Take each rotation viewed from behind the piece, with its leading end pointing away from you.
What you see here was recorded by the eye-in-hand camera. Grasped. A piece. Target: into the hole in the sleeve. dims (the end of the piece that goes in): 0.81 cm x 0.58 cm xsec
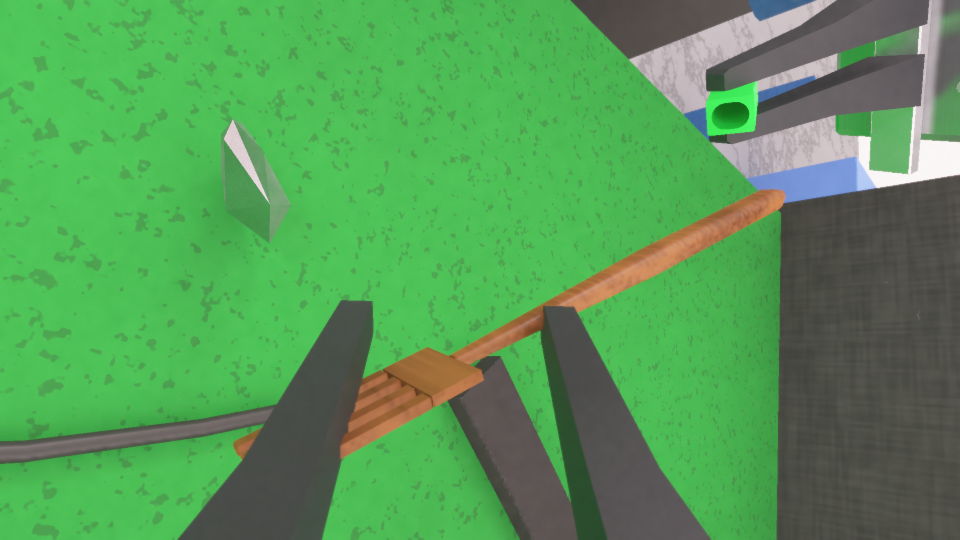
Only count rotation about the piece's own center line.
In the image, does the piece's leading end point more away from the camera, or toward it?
away

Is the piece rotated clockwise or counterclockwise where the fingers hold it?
counterclockwise

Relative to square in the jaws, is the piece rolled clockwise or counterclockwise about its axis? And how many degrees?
27 degrees counterclockwise
